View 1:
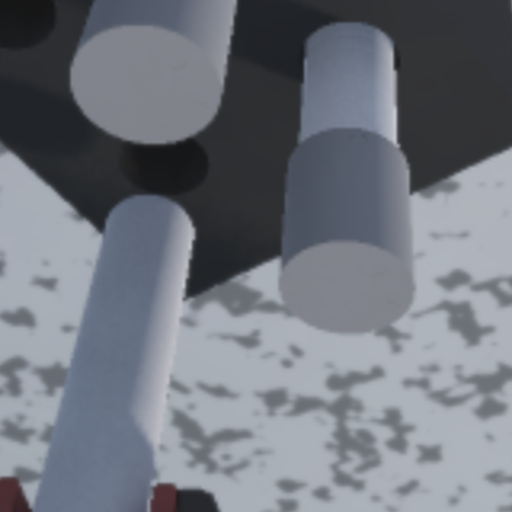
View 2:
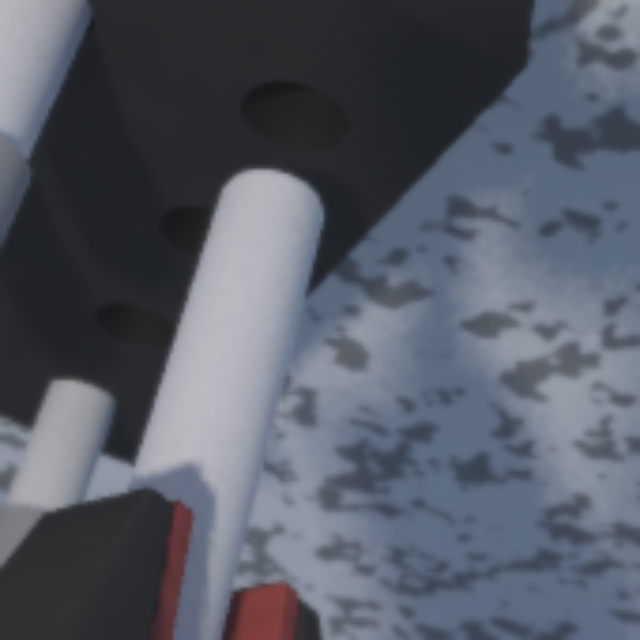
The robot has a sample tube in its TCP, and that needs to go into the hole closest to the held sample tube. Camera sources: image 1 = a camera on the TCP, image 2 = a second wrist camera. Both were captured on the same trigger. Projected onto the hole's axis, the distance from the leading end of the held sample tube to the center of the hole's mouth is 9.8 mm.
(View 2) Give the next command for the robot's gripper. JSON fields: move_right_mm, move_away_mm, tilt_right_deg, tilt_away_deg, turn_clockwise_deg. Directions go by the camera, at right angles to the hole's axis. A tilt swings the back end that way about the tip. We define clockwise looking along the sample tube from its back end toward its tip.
{"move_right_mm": -0.2, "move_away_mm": 0.3, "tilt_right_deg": 0, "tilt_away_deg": 0, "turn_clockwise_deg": 0}
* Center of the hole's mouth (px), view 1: (163, 161)
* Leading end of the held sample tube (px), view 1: (151, 223)
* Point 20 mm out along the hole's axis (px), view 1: (135, 291)
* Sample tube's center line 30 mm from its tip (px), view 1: (100, 463)
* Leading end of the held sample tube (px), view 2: (274, 197)
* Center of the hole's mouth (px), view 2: (295, 117)
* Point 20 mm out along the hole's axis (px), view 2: (245, 293)
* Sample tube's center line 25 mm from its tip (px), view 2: (203, 453)
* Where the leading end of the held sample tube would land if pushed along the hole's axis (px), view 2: (297, 116)
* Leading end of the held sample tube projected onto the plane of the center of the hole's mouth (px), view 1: (163, 164)

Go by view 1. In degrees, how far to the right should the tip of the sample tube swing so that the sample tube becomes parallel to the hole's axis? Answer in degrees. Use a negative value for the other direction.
0.0
